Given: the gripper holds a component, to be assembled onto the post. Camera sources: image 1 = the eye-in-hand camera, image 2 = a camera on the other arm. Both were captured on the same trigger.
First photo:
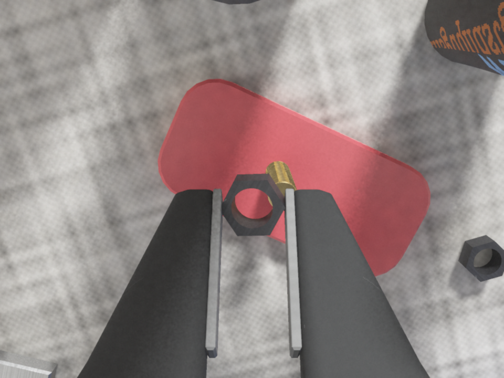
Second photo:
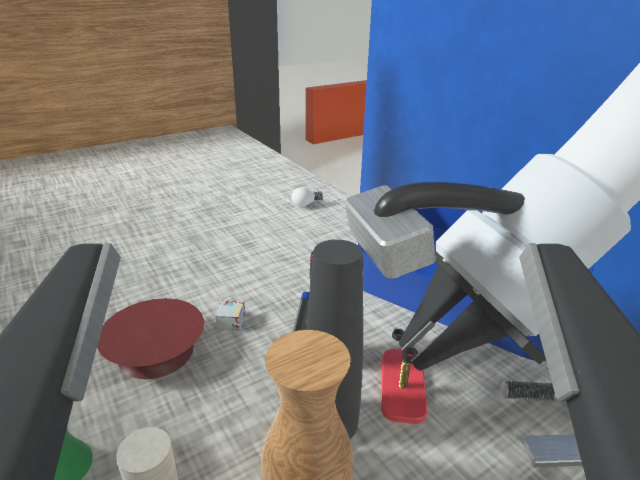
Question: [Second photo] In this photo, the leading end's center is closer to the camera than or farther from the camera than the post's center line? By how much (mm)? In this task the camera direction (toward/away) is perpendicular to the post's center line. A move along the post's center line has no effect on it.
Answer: 5.5 mm closer

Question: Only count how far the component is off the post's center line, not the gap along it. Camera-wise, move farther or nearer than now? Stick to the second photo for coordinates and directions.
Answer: Farther

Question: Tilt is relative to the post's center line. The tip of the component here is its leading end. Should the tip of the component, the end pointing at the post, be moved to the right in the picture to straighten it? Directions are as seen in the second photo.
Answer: Yes

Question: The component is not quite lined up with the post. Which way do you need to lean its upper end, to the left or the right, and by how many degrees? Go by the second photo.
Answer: To the left, 4°

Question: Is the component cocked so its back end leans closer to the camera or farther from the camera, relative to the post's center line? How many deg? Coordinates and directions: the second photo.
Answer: 3° closer

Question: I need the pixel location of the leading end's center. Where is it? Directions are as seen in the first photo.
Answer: x=254, y=200

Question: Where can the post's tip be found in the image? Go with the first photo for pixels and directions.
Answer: x=283, y=196

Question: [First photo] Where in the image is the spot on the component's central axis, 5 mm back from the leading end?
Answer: x=252, y=208

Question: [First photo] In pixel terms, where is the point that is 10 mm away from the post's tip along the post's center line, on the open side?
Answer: x=286, y=210

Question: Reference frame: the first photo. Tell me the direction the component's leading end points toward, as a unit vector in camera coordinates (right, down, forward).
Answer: [0.09, -0.25, 0.96]

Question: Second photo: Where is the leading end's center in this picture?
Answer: x=409, y=357

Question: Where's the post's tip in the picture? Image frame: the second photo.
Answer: x=406, y=361

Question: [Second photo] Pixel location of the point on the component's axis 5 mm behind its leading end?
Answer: x=411, y=352

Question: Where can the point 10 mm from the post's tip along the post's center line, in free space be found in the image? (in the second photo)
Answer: x=408, y=350

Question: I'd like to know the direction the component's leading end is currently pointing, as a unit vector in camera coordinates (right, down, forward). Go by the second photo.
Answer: [-0.07, 0.83, 0.55]

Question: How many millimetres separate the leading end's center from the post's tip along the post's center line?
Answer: 8.8 mm

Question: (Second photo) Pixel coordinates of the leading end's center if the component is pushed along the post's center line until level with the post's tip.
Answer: x=408, y=367

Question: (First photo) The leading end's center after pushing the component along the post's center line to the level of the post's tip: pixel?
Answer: x=254, y=188
